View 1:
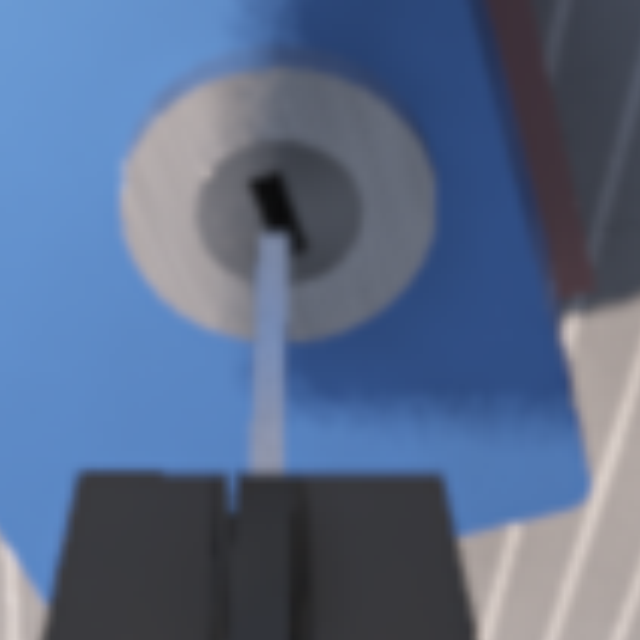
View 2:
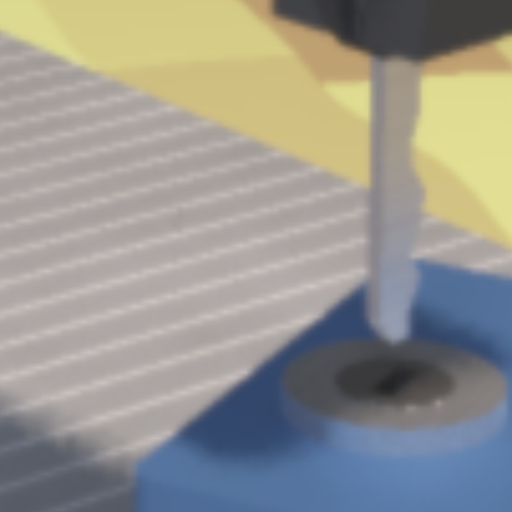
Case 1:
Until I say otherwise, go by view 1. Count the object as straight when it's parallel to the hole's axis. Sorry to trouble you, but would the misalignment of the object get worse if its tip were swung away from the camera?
Yes
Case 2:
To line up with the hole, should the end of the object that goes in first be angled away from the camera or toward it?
toward
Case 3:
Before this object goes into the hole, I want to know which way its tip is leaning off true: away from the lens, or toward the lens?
Away from the lens
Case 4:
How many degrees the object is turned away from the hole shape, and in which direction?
19° clockwise
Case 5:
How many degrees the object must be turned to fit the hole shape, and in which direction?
19° counterclockwise
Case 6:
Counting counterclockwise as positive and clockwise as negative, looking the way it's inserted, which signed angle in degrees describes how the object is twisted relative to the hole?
-19°
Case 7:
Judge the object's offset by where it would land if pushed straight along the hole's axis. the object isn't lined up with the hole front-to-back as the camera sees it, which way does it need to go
back, away from the camera
